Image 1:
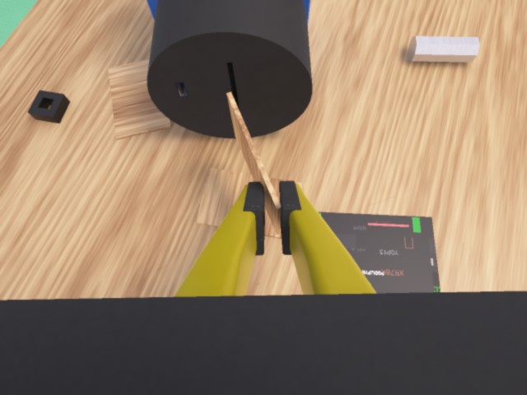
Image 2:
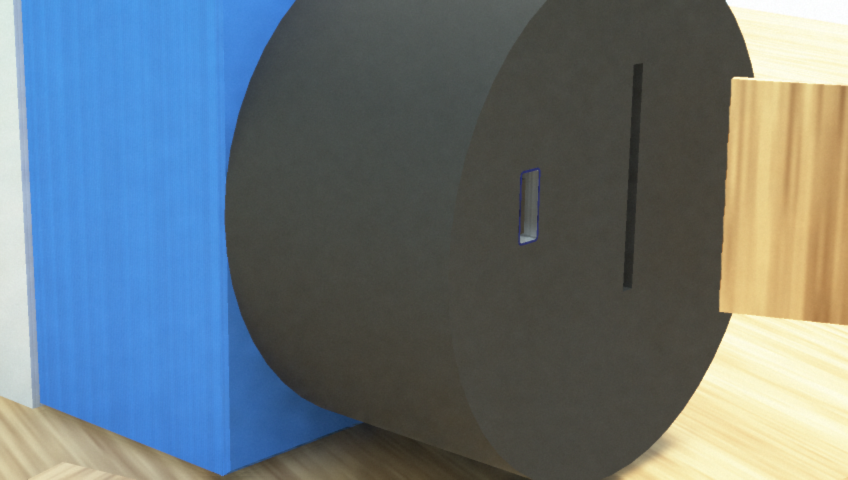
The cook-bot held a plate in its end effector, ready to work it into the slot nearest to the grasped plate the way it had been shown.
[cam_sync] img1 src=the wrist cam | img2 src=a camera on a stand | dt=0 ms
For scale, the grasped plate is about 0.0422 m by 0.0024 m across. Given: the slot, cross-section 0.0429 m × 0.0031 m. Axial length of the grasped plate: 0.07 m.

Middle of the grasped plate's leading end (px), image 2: (725, 195)
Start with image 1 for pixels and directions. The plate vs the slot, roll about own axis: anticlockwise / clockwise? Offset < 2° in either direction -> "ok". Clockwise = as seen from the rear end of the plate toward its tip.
ok
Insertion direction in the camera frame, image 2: [-0.75, -0.18, 0.63]
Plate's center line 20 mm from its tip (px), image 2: (841, 205)
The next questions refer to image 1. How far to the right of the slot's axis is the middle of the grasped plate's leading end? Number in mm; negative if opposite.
0
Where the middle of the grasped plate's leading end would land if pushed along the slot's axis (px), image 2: (632, 179)
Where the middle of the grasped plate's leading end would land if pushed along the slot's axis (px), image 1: (233, 88)
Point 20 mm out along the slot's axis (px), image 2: (726, 196)
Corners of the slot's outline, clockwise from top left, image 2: (633, 64), (643, 62), (632, 288), (622, 291)
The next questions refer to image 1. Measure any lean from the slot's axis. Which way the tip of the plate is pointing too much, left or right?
It points too much to the left.
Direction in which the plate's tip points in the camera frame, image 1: [-0.36, -0.86, 0.36]
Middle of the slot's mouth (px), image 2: (632, 178)
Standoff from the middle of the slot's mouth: 20 mm
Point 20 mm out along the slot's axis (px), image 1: (233, 116)
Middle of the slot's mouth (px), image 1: (233, 88)
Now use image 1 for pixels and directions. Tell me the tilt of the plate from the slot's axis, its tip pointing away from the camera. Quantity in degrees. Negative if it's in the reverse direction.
3
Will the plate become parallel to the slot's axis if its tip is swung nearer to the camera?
Yes
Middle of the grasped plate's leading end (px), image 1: (233, 115)
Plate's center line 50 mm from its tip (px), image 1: (264, 189)
